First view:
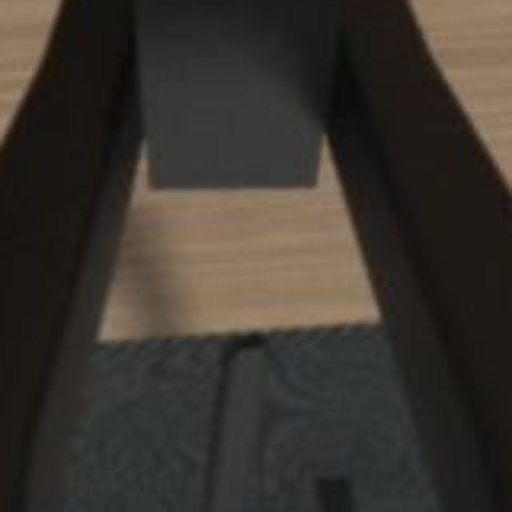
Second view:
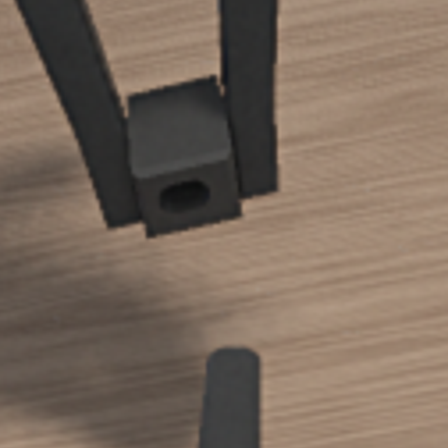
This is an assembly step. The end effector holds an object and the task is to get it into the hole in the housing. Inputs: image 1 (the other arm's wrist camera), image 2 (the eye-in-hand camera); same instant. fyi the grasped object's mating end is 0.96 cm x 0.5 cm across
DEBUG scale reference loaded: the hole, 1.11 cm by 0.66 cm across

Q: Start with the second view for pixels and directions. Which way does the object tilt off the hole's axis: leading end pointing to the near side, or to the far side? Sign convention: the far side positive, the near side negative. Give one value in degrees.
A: 13

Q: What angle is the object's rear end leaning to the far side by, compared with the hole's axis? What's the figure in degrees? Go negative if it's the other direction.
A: -13

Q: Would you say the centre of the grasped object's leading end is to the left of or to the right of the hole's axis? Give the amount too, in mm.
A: Right, 5 mm

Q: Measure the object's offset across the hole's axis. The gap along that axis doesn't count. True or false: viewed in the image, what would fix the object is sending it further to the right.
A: False

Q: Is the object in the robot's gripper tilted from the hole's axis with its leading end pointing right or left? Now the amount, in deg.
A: Right, 5 degrees

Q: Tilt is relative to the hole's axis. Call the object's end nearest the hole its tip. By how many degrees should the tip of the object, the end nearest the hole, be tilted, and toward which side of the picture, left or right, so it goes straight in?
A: 5° to the left

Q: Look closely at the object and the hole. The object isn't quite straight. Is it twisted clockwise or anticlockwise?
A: clockwise
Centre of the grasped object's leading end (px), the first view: x=249, y=342
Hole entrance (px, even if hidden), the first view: x=224, y=147
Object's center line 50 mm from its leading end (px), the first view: x=226, y=493
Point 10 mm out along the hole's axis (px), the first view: x=223, y=187
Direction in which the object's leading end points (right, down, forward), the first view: [0.06, -0.80, -0.59]
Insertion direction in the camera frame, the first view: [-0.01, -0.65, -0.76]
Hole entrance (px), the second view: x=184, y=197
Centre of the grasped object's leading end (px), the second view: x=234, y=354
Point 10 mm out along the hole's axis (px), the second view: x=186, y=219
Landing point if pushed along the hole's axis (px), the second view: x=209, y=192
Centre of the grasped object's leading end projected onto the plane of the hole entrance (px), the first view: x=264, y=145

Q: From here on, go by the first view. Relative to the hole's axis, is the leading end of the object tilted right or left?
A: Right

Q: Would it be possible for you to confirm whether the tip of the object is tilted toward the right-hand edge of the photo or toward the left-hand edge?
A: It is tilted toward the right-hand edge.
